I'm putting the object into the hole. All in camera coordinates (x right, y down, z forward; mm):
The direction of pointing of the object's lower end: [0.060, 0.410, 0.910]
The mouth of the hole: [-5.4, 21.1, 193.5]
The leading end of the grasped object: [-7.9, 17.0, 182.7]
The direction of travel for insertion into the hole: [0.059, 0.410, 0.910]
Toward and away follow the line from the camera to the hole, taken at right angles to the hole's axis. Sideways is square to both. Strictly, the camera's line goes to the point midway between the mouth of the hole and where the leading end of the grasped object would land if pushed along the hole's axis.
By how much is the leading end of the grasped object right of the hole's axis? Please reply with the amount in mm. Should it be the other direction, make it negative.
-2
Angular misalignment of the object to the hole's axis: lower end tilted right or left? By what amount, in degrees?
0°
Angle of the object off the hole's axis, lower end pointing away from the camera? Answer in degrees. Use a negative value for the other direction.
0
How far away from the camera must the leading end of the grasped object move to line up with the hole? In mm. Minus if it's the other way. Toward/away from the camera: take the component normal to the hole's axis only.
0
